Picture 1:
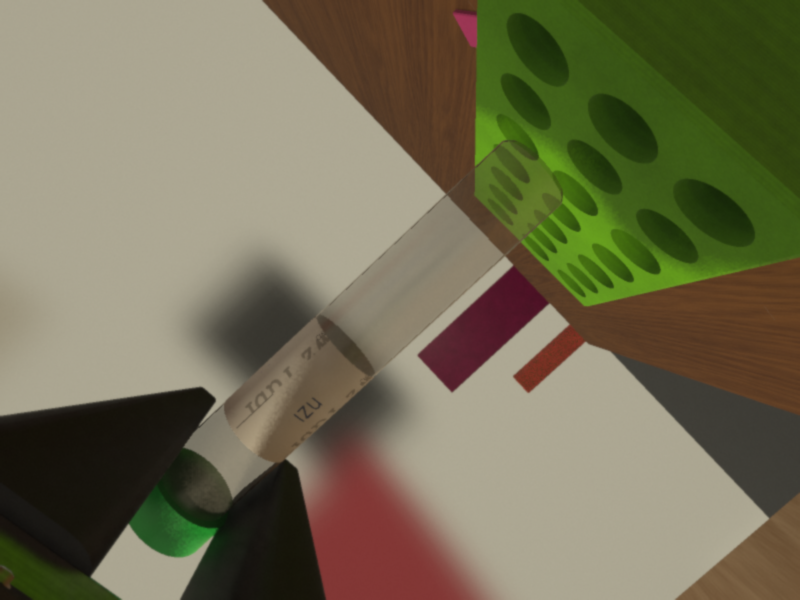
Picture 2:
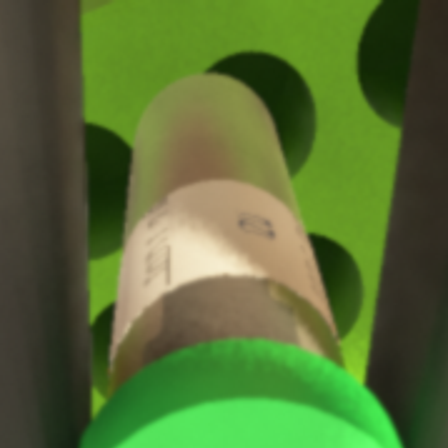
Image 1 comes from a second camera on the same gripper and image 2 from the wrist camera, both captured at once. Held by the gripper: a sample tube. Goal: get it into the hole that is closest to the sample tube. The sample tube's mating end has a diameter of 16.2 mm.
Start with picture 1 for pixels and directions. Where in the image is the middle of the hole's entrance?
(621, 129)
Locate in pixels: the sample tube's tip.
(534, 170)
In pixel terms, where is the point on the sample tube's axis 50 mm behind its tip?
(341, 349)
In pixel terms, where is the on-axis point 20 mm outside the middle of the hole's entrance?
(542, 203)
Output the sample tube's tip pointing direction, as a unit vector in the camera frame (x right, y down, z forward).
[0.73, -0.68, -0.06]
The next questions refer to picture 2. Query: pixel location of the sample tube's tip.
(205, 151)
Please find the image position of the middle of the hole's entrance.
(249, 126)
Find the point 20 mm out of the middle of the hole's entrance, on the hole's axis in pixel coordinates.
(258, 163)
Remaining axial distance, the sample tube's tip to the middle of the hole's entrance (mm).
17.5 mm
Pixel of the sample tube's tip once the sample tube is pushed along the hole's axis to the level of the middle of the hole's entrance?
(201, 120)
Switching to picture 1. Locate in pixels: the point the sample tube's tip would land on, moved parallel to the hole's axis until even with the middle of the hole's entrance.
(604, 104)
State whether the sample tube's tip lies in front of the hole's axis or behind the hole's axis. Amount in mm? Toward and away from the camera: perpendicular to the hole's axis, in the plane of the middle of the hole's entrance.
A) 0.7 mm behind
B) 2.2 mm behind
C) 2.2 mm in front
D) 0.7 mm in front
C
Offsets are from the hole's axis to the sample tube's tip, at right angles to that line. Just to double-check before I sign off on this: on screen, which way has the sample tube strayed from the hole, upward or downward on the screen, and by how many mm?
Upward, 5.6 mm
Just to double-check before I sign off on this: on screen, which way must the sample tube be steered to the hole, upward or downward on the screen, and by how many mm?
Downward, 5.6 mm
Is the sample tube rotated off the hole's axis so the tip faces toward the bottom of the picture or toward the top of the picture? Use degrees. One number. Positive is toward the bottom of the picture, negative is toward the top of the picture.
+0.4
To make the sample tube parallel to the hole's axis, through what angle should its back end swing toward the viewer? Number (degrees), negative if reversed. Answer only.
+0.2
